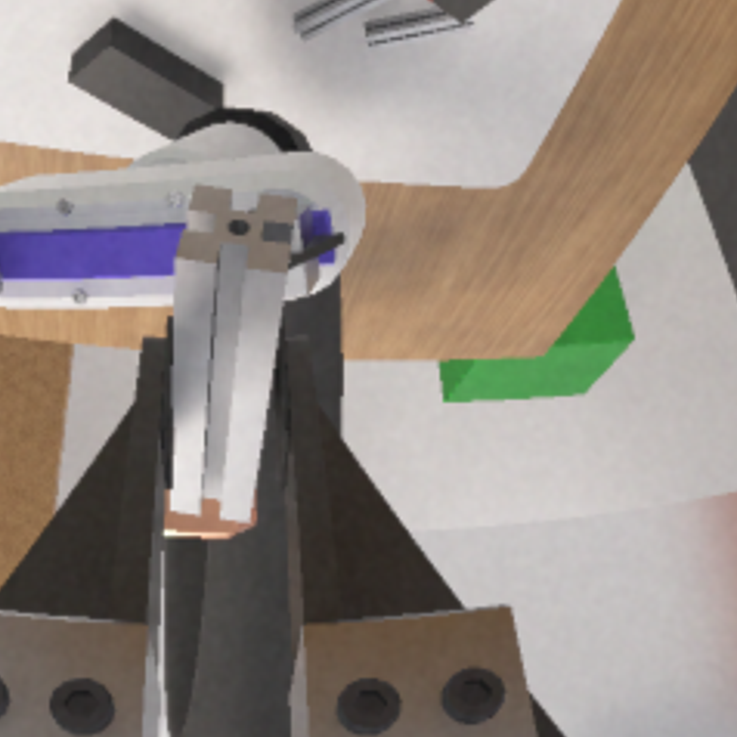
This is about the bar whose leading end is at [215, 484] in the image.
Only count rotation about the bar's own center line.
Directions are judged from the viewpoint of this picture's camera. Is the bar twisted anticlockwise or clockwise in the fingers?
Clockwise
